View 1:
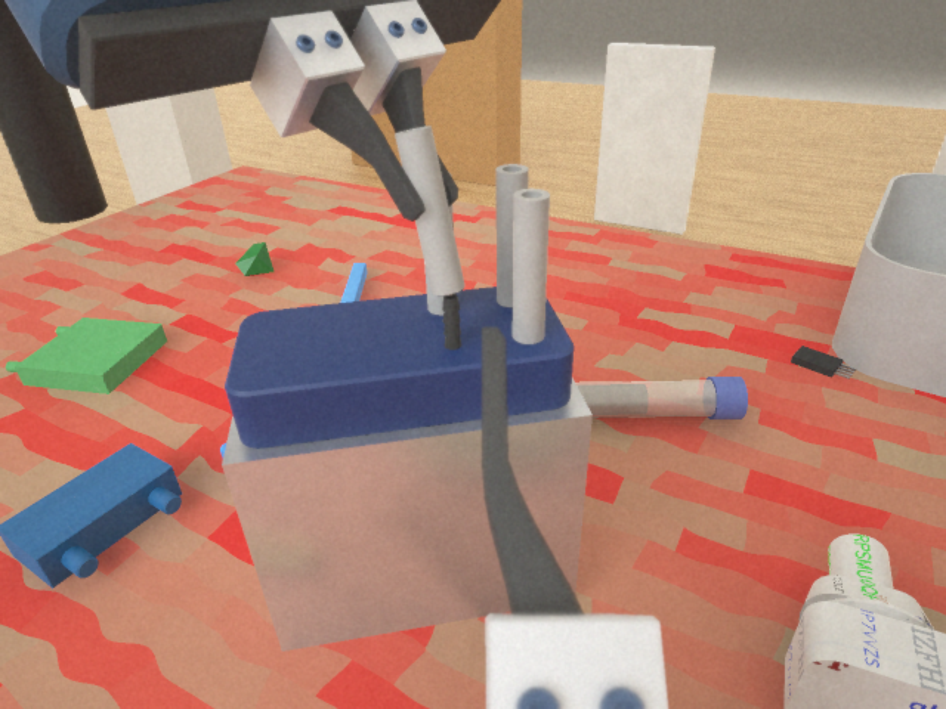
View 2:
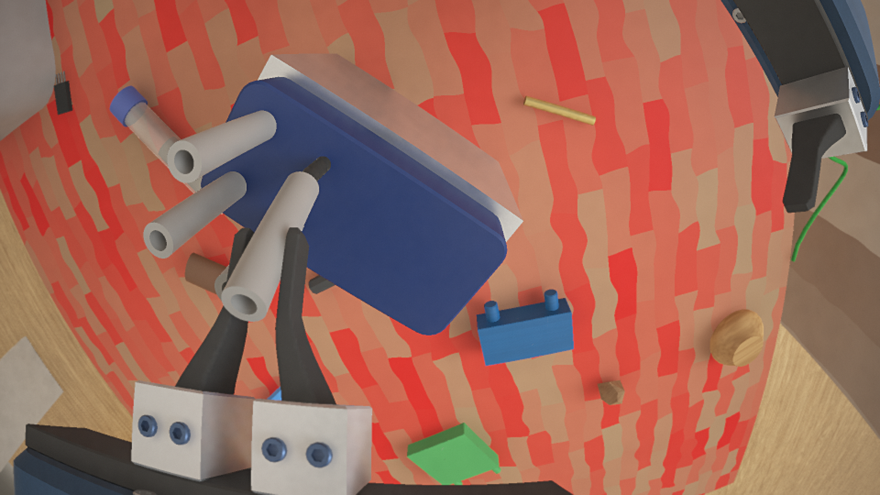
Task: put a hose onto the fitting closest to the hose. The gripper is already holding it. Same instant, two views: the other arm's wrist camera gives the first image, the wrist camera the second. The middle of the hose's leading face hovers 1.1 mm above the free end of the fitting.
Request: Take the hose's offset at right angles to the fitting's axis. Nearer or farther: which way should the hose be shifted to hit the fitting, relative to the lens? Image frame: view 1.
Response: Nearer
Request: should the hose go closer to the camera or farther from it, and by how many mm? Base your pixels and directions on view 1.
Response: closer to the camera, 2 mm
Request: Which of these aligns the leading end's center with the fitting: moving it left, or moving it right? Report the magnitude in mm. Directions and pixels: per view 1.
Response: 0 mm
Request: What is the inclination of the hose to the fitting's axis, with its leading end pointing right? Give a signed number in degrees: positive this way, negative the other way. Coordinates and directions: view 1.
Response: +9.1
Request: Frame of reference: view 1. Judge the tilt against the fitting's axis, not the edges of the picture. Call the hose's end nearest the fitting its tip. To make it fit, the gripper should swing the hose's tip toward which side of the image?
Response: Left
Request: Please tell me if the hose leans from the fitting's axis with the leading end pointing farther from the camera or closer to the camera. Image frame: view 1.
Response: closer
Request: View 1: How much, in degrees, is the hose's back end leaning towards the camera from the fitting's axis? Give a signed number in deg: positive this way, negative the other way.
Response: -9.1
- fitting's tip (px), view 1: [450, 296]
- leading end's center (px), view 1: [448, 290]
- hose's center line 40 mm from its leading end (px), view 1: [416, 144]
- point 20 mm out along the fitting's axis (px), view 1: [447, 229]
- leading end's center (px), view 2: [302, 186]
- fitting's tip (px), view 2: [306, 179]
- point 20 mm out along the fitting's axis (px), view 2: [278, 204]
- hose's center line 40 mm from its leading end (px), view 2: [249, 291]
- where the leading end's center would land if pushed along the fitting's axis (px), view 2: [303, 185]
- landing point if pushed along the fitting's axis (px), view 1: [448, 293]
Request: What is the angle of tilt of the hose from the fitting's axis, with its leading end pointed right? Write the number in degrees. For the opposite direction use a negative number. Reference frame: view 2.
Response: -0.7
